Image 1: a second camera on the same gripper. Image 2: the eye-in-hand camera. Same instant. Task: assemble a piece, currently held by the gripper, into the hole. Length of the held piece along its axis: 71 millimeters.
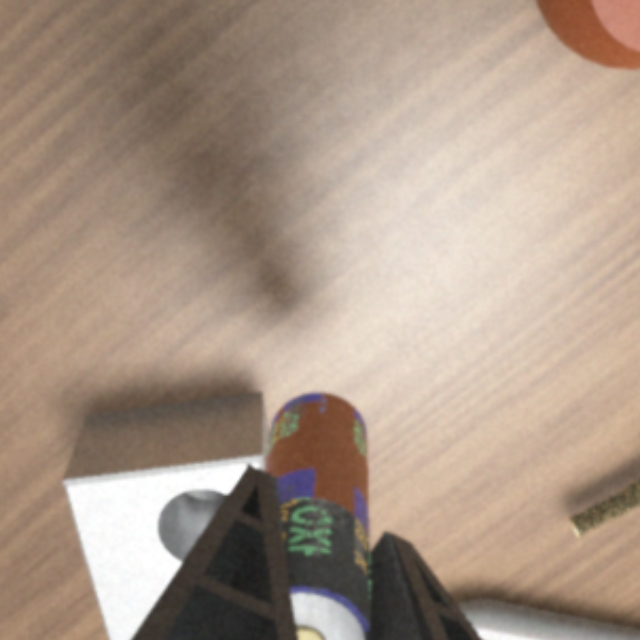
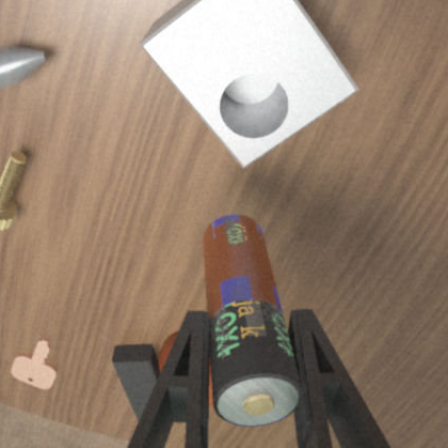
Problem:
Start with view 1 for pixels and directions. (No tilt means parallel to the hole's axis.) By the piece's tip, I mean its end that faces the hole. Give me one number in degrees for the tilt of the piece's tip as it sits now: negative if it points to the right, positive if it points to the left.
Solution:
-5°
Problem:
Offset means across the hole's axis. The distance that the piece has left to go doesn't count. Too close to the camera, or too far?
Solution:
Too close.
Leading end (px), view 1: (318, 435)
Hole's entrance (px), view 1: (203, 529)
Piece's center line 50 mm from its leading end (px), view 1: (308, 569)
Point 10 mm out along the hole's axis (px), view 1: (201, 551)
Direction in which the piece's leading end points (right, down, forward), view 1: [0.04, -0.42, 0.91]
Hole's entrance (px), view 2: (254, 106)
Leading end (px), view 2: (233, 239)
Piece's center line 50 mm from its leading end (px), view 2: (249, 344)
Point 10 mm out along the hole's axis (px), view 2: (255, 118)
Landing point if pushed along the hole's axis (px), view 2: (232, 214)
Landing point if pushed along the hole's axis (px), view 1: (315, 403)
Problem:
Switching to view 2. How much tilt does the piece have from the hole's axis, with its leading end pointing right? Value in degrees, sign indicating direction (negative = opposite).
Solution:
-4
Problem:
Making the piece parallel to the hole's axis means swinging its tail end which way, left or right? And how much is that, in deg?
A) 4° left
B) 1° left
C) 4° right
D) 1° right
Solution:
A
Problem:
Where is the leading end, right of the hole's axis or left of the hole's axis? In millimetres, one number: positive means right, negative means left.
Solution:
-10.5
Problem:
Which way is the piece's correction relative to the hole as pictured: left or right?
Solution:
Right
